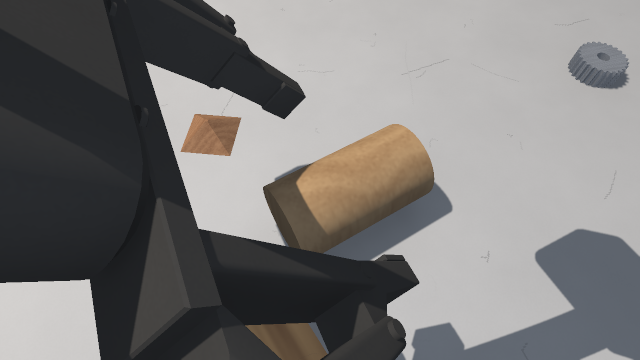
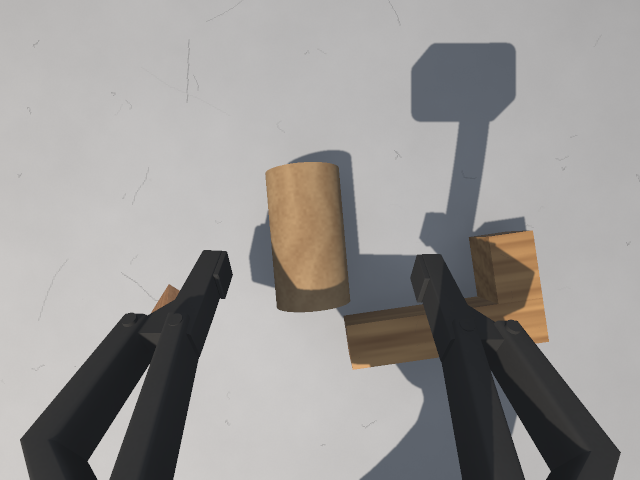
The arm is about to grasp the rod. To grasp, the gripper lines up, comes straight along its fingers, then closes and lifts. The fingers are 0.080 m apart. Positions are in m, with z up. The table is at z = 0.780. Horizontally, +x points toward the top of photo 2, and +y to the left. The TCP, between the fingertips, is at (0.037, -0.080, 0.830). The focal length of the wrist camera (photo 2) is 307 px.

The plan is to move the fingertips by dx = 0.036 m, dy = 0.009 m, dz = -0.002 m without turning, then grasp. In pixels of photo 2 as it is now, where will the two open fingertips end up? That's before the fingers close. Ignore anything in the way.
(211, 181) and (391, 183)

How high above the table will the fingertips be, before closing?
0.048 m

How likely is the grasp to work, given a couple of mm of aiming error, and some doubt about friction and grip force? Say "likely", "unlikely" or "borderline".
unlikely

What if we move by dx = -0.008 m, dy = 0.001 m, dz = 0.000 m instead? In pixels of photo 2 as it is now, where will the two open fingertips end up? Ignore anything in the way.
(227, 281) and (410, 284)

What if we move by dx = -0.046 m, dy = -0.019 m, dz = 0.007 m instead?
(271, 373) and (464, 377)

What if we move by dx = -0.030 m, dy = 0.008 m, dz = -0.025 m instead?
(229, 316) and (383, 319)
